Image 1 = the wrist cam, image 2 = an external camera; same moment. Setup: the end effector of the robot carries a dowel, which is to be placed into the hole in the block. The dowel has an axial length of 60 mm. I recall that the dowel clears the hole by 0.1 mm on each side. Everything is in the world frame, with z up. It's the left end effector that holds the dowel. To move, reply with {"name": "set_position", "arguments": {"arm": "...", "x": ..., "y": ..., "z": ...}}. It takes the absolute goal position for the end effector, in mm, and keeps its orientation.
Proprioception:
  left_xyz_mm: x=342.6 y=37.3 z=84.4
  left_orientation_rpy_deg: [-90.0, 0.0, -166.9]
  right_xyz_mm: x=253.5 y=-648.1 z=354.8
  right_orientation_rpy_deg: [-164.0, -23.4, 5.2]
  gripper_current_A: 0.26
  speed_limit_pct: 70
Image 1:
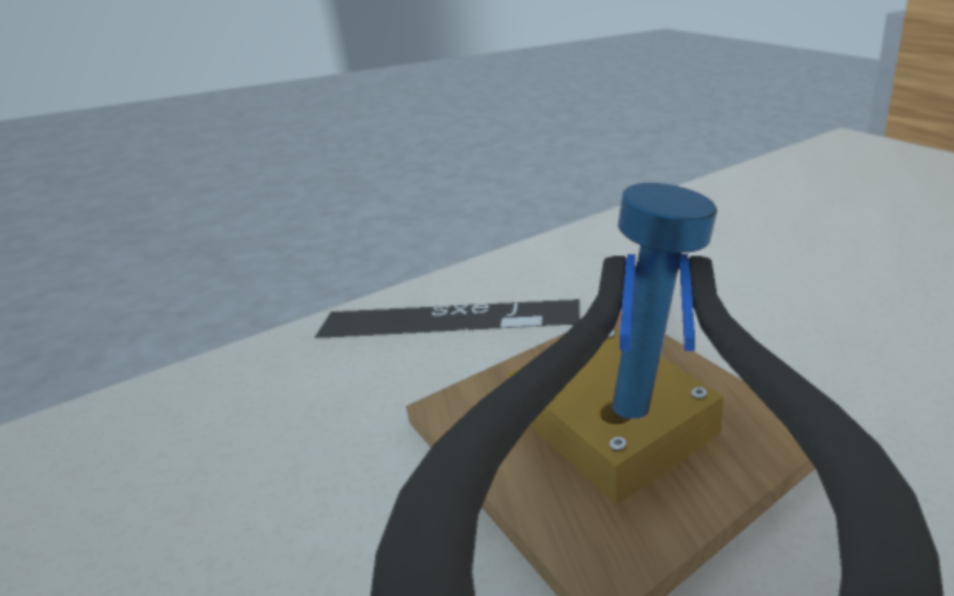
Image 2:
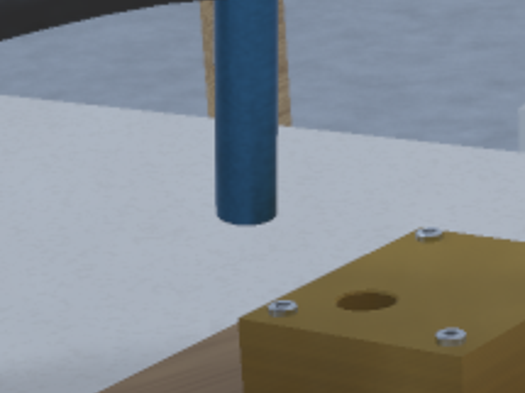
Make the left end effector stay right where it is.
{"name": "set_position", "arguments": {"arm": "left", "x": 342.6, "y": 37.3, "z": 84.4}}
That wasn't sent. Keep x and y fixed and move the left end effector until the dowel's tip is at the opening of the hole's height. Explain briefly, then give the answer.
Now at x=342.6 y=37.3 z=84.4
Move by x=0.0 y=0.0 z=-19.6
x: 342.6 + 0.0 = 342.6
y: 37.3 + 0.0 = 37.3
z: 84.4 - 19.6 = 64.8
So: {"name": "set_position", "arguments": {"arm": "left", "x": 342.6, "y": 37.3, "z": 64.8}}
